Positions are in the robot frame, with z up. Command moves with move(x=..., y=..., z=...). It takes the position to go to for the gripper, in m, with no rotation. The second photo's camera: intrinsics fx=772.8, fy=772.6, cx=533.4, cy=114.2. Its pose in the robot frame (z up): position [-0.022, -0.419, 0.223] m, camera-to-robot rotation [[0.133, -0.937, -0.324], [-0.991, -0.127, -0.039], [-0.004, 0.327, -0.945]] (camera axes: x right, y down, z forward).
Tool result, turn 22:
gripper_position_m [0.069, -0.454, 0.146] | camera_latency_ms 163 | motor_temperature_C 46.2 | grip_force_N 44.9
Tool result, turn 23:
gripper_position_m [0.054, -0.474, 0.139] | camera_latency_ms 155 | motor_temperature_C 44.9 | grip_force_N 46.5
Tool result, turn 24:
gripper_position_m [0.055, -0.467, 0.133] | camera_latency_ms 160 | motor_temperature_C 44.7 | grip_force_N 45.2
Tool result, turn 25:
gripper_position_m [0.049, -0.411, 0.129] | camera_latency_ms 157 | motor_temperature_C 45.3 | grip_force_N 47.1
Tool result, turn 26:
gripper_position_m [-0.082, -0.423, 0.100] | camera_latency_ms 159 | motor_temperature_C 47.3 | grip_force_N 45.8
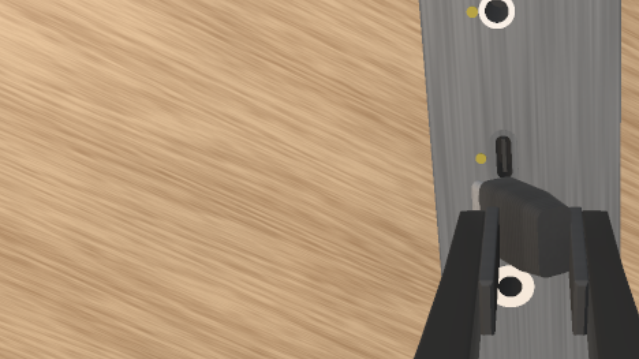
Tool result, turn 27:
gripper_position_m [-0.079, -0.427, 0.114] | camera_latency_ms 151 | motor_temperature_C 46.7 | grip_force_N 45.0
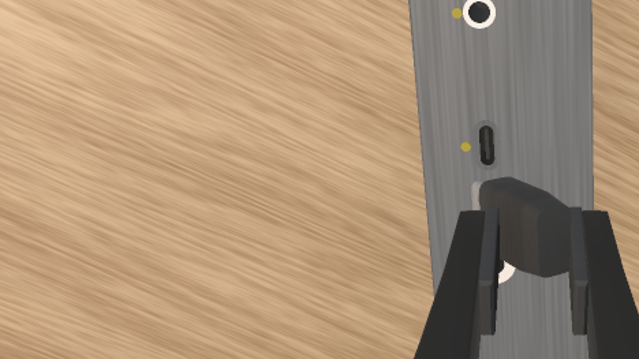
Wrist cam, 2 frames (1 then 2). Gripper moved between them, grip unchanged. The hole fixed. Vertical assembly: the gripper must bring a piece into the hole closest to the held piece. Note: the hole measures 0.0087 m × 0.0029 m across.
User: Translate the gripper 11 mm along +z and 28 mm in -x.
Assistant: move(x=-0.107, y=-0.427, z=0.125)

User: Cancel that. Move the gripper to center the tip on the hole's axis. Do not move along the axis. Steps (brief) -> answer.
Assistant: Now at [-0.079, -0.427, 0.114]
Move by [0.001, 0.000, 0.000]
x: -0.079 + 0.001 = -0.078
y: -0.427 + 0.000 = -0.427
z: 0.114 + 0.000 = 0.114
Final answer: move(x=-0.078, y=-0.427, z=0.114)
